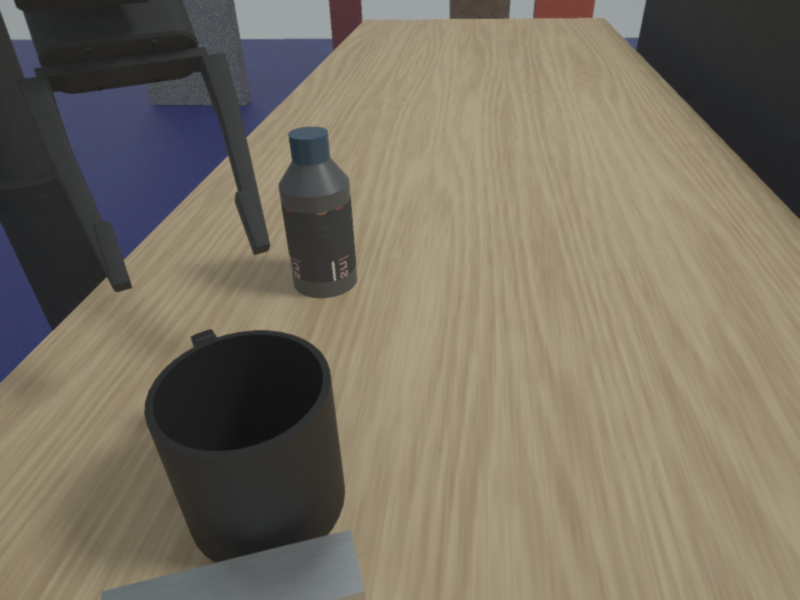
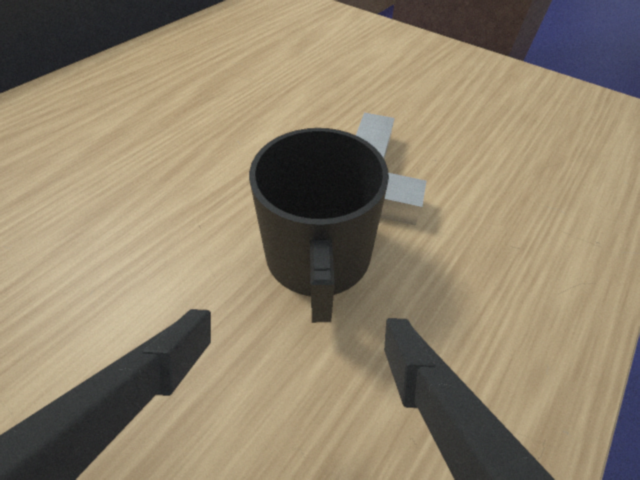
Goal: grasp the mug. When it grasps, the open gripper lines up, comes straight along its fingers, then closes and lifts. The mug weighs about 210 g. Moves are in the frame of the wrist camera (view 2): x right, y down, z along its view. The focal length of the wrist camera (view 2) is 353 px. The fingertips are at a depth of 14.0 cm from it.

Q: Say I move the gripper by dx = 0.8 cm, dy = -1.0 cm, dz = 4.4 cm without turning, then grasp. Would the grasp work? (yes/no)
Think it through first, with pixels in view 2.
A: Open fingertips: [252, 287] and [384, 293]
Their height above the table: 5.8 cm
Way in: clear.
The fingers overlap it by 0.7 cm from their tips.
Width at the pads: 1.1 cm
Once gripped, the pads press on it head-on.
Weight: about 210 g
Center of mass: [318, 228]
The pads can hold that.
Answer: yes

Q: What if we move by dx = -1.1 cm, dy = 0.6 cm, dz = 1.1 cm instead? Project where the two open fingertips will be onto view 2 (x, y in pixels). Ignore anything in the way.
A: [192, 335] and [353, 342]

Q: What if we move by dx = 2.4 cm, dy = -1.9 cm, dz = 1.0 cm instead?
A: [273, 275] and [436, 282]

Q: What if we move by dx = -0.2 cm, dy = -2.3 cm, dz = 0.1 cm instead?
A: [208, 267] and [380, 275]

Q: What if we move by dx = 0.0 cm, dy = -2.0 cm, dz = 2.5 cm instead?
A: [227, 270] and [374, 276]
